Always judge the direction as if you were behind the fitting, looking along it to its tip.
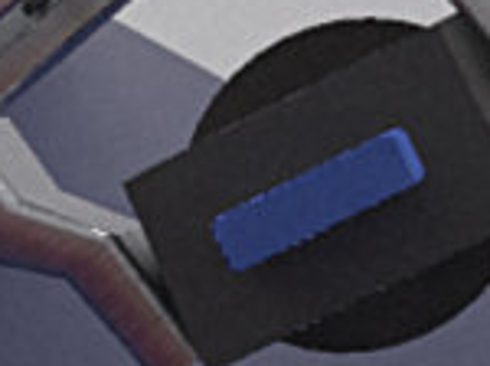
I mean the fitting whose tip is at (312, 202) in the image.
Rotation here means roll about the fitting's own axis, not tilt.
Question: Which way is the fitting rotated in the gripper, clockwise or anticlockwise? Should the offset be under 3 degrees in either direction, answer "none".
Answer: Anticlockwise
